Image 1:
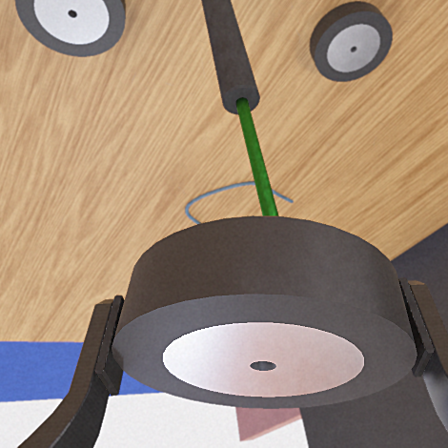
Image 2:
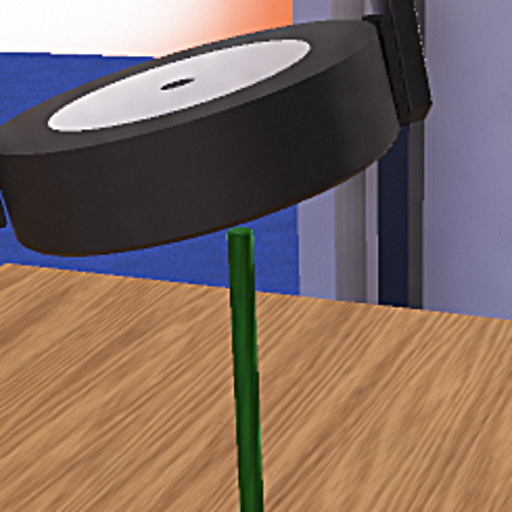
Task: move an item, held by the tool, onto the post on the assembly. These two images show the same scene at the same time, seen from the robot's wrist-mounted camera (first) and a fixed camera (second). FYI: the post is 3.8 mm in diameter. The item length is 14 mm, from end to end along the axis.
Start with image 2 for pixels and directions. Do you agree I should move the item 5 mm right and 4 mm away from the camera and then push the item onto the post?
Not yet. Tilt the item's tail end 13 deg right and 3 deg toward the camera, pivoting on its leading end. Then make that move, and push it straight on.
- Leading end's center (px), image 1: (263, 294)
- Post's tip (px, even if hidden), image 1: (278, 247)
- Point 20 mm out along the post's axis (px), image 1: (302, 340)
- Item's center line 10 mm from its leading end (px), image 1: (263, 342)
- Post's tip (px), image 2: (239, 230)
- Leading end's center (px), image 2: (205, 182)
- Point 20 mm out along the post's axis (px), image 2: (234, 93)
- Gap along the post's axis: 9 mm
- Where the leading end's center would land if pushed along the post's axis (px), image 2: (208, 240)
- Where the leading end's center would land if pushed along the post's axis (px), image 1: (256, 258)
